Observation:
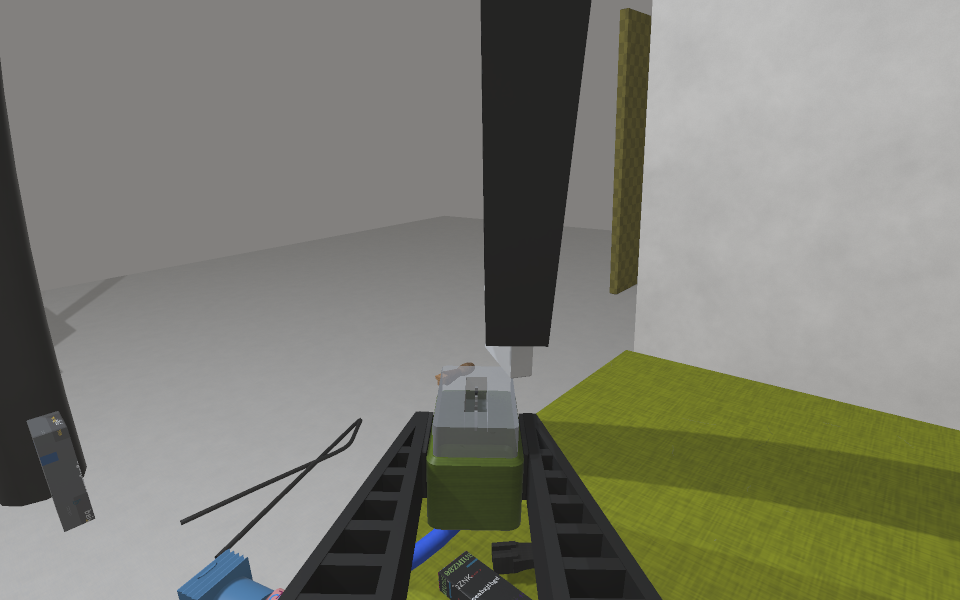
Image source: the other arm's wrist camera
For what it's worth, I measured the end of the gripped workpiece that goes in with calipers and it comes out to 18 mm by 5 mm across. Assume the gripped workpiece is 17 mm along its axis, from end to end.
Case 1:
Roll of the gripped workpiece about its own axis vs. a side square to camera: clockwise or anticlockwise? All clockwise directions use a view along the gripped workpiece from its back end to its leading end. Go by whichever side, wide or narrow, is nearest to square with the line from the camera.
Anticlockwise
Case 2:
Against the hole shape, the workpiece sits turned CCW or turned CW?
CCW
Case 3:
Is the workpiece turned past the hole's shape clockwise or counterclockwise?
counterclockwise
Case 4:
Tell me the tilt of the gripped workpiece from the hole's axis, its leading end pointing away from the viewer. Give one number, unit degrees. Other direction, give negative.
0
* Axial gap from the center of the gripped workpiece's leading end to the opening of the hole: 11.4 mm
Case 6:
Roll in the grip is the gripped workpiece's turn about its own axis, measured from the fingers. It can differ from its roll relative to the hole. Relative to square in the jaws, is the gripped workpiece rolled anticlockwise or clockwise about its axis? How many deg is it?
17° anticlockwise
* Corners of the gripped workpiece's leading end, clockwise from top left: (485, 348), (504, 346), (531, 376), (510, 379)
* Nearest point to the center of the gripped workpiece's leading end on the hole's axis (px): (477, 351)
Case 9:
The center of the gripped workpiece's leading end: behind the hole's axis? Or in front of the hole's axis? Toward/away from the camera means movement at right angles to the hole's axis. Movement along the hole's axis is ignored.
In front
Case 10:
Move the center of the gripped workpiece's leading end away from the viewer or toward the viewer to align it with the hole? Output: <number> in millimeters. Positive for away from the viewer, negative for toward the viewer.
5.5
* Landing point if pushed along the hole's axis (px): (505, 405)
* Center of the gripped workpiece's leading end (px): (506, 361)
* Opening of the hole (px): (476, 393)
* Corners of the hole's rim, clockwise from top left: (466, 376), (487, 377), (488, 412), (464, 411)
